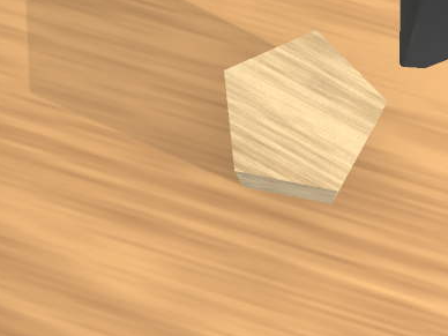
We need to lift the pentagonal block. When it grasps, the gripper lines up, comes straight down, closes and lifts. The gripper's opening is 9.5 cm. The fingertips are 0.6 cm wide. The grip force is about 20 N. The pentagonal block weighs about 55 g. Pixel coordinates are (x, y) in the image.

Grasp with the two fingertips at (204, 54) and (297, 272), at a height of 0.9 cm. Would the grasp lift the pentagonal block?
Yes
